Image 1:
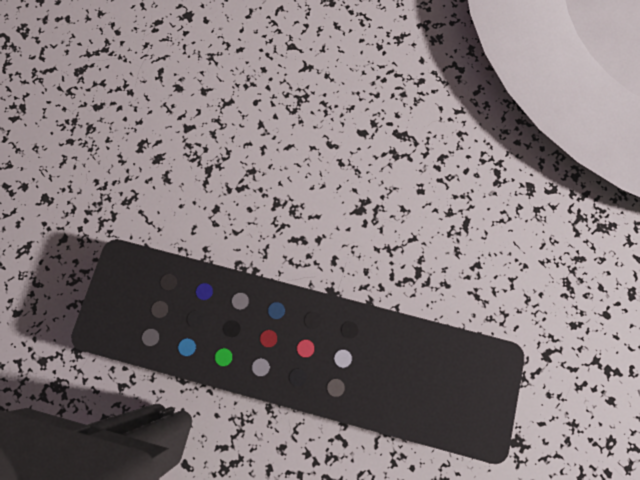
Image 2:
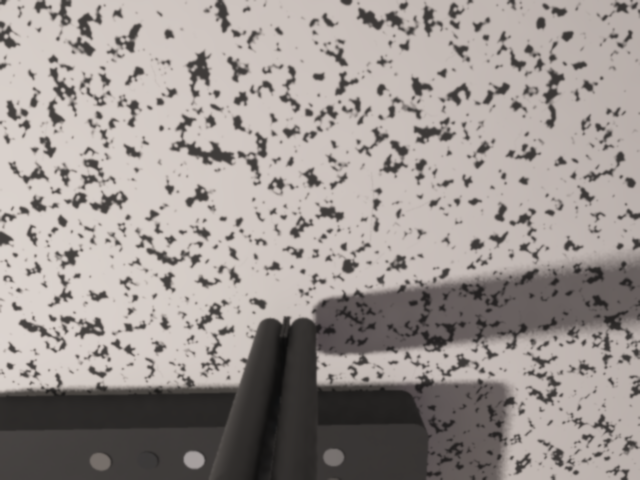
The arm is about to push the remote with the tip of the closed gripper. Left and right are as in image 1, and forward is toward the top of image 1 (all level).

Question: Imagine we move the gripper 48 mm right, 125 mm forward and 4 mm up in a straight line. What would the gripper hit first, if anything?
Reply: The remote
